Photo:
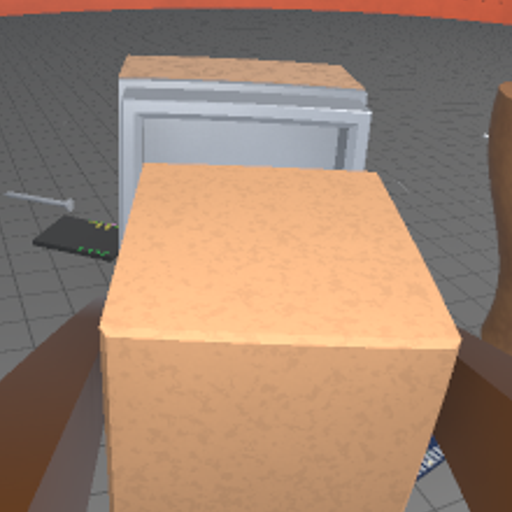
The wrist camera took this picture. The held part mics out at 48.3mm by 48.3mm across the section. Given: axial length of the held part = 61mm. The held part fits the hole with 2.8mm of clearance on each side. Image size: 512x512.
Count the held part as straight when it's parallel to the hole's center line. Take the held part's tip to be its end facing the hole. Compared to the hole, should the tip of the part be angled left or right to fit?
Left.
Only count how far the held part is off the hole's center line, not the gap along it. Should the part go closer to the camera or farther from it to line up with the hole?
Farther
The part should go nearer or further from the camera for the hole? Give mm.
Further, 4.3 mm.
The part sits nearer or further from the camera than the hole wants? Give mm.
Nearer, 4.3 mm.
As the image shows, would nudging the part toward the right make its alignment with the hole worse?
Yes
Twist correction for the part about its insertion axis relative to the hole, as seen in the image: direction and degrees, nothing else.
clockwise 1.5°
